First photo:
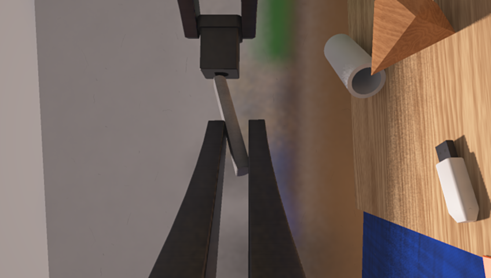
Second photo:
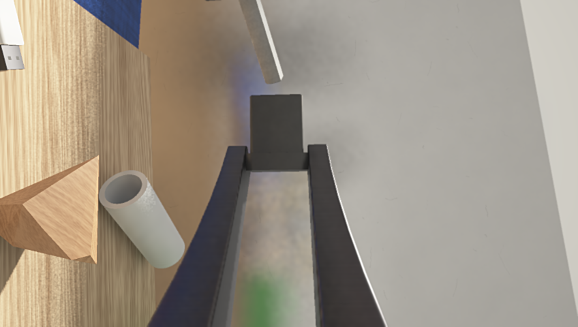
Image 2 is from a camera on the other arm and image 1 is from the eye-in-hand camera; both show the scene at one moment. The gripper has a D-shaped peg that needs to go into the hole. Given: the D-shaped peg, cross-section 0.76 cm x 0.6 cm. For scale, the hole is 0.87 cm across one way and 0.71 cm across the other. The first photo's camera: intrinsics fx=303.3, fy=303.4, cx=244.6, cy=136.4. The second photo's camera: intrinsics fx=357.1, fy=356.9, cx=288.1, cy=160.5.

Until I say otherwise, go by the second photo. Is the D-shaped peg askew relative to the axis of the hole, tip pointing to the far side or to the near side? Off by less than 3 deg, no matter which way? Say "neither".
Far side

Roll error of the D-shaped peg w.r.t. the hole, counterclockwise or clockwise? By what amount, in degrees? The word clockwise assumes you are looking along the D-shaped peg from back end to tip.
Clockwise, 10 deg

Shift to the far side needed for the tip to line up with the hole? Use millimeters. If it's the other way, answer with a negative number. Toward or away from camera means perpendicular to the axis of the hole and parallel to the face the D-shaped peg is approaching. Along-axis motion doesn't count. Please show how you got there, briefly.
The second photo: tip at [276, 80], hole at [277, 100]
The first photo: tip at [218, 80], hole at [220, 74]
Let g be the gap along the axis, d the offset away from the second photo's camera, and s the offset to the right in the second photo
s ≈ -0.2 mm
In the second photo it looks 6.7 mm out along the axis: 0.97 g - 0.23 d = 6.7
In the first photo it looks 3.0 mm out along the axis: 0.96 g + 0.27 d + 0.04 s = 3.0
Solving: g = 5.2 mm, d = -7.3 mm
So: 7.3
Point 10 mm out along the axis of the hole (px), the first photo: [220, 94]
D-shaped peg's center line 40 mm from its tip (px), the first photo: [236, 151]
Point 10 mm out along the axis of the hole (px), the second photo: [276, 73]
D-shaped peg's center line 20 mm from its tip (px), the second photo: [257, 20]
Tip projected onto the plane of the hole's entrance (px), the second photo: [276, 95]
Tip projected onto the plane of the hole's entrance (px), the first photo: [218, 70]

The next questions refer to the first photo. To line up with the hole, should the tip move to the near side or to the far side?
Far side

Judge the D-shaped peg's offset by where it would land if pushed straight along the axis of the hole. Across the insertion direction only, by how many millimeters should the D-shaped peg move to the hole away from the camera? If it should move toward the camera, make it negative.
+7.3 mm
